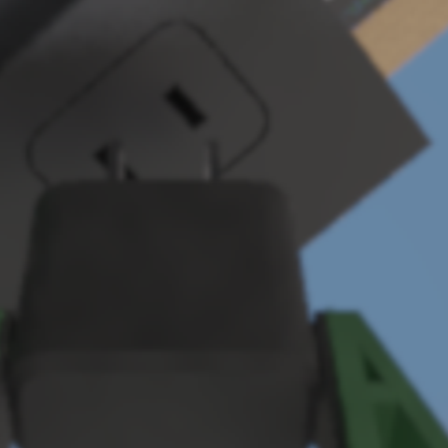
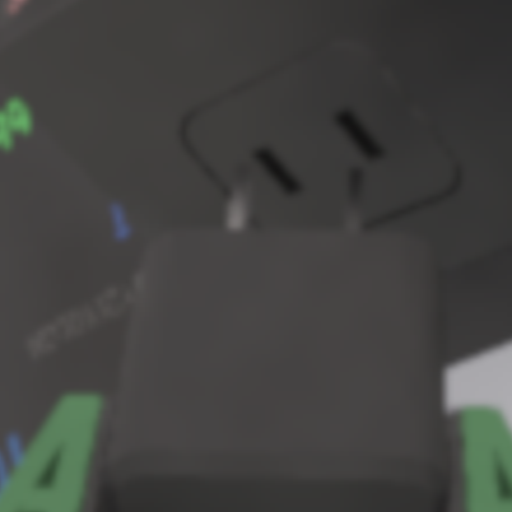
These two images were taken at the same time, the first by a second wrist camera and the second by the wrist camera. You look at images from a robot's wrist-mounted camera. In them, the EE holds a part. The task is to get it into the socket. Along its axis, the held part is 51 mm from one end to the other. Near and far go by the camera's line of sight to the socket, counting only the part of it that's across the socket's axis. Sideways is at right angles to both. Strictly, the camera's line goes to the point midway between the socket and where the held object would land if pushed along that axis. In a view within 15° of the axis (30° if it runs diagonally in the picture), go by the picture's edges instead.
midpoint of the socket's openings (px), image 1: (150, 137)
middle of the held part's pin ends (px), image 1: (163, 158)
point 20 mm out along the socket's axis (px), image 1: (189, 201)
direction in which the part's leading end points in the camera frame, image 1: [0.00, -0.68, 0.73]
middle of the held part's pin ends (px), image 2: (299, 185)
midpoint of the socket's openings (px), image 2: (317, 153)
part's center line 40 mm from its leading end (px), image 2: (281, 435)
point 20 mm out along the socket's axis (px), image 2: (265, 266)
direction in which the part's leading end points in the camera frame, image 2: [0.02, -0.73, 0.68]
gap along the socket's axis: 6.5 mm
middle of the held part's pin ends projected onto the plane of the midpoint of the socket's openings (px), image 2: (315, 151)
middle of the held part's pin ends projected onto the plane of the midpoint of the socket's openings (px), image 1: (151, 138)

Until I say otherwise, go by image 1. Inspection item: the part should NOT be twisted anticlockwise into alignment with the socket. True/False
False

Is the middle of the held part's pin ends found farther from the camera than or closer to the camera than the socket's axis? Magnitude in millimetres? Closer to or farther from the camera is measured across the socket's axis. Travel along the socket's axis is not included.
farther, 0.4 mm

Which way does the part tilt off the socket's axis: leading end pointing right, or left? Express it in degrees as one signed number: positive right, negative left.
15

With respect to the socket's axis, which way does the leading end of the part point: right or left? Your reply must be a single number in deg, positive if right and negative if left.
15
